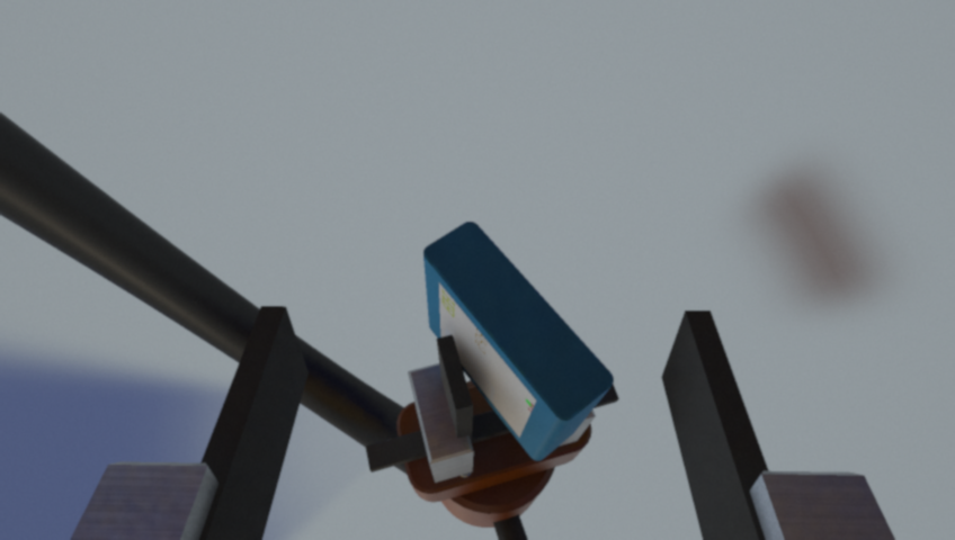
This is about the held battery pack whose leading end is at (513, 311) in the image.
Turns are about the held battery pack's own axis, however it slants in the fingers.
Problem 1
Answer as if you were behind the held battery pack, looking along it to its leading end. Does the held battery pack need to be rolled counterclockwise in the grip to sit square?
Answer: yes
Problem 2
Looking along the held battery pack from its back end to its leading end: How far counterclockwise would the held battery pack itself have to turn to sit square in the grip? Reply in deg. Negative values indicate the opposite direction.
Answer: +22
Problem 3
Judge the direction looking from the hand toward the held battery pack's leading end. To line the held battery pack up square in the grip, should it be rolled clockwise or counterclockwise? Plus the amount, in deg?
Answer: 22° counterclockwise
